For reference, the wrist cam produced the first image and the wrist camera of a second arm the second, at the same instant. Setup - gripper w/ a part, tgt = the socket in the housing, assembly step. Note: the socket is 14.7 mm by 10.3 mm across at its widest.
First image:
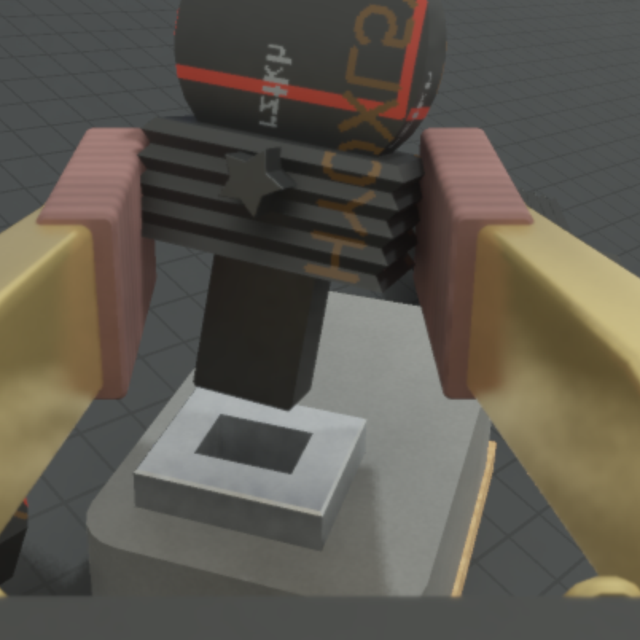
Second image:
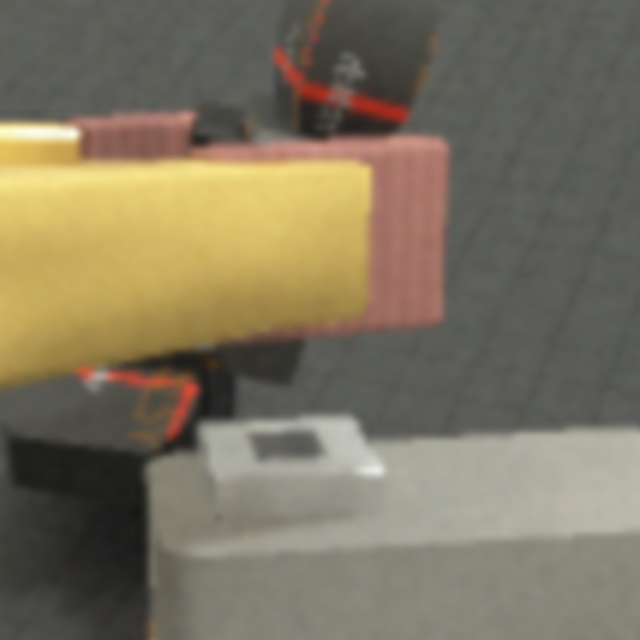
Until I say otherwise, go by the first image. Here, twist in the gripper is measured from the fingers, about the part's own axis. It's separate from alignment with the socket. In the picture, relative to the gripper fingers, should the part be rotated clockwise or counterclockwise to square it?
It should be rotated counterclockwise.
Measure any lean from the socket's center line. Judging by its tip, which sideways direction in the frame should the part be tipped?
Right
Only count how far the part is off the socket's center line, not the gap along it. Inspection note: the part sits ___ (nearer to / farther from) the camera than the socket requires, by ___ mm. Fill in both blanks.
Nearer to, 5.0 mm
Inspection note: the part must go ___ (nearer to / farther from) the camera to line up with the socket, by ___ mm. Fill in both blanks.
Farther from, 5.0 mm
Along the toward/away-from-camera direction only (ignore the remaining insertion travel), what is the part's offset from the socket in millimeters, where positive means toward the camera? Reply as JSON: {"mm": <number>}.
{"mm": 5.0}
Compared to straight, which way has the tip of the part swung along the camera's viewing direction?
Toward the camera
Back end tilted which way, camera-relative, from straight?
Away from the camera.
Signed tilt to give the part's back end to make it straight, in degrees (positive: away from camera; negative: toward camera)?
-15°
